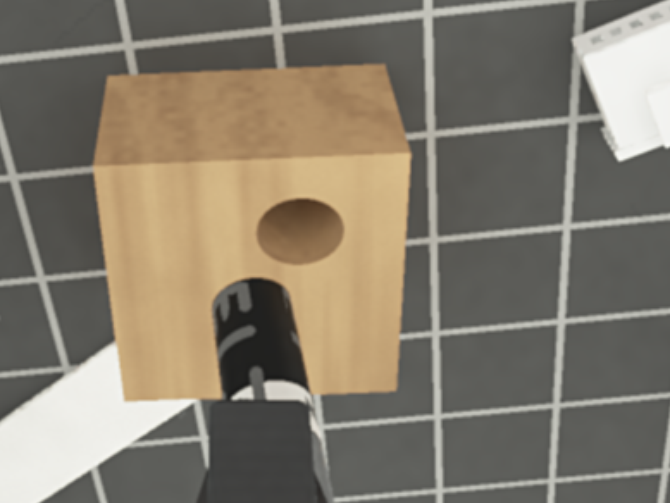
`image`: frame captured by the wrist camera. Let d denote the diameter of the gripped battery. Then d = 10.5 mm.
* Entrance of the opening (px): (300, 232)
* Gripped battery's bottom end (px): (251, 303)
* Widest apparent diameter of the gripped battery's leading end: 77 px
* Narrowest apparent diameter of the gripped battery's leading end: 53 px
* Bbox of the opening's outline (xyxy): [256, 198, 344, 265]
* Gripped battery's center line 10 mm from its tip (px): (261, 369)
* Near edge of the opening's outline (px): (297, 198)
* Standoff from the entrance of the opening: 12.0 mm
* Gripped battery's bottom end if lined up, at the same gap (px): (308, 297)
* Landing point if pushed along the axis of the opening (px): (247, 237)
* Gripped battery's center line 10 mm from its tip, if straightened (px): (254, 368)
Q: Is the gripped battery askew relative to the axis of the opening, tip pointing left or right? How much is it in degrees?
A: 5° left
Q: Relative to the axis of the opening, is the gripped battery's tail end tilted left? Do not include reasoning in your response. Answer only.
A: No
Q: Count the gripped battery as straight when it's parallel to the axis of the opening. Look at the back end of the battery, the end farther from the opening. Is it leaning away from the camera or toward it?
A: Away
